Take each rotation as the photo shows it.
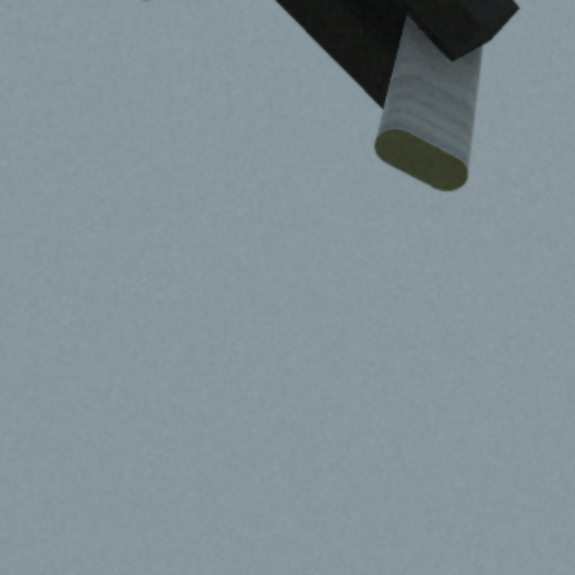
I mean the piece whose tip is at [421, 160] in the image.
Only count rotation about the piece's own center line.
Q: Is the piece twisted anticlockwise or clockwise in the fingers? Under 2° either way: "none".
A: anticlockwise
